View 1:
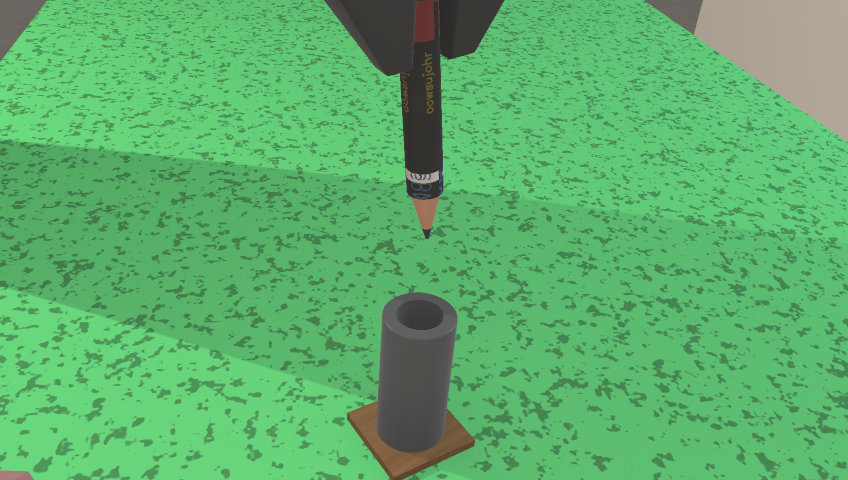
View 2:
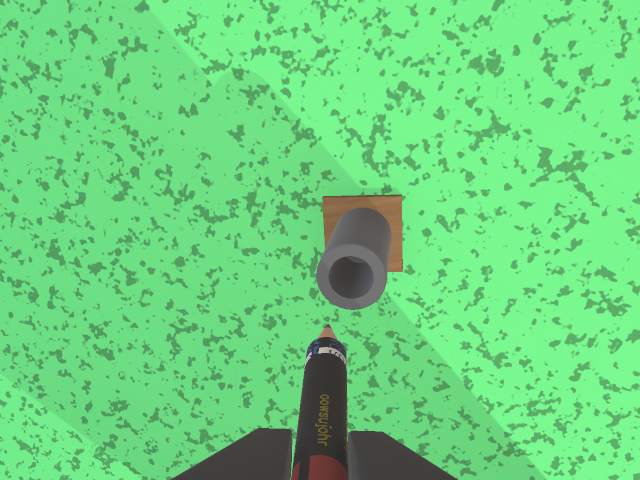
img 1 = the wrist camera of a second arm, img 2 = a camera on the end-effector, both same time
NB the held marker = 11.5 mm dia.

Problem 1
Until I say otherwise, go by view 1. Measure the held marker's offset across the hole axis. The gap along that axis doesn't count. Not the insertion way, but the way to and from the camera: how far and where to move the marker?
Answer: 8.5 mm closer to the camera
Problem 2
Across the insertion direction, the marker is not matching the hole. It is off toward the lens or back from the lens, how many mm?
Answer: Back from the lens, 8.5 mm.
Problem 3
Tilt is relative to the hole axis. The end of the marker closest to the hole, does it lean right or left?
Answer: It leans right.
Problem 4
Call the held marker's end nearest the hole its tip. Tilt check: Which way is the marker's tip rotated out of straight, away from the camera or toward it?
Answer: The tip is rotated 2° away from the camera.
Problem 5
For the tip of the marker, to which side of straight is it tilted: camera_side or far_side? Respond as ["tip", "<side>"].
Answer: ["tip", "far_side"]
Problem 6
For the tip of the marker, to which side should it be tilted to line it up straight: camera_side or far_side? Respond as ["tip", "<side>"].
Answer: ["tip", "camera_side"]
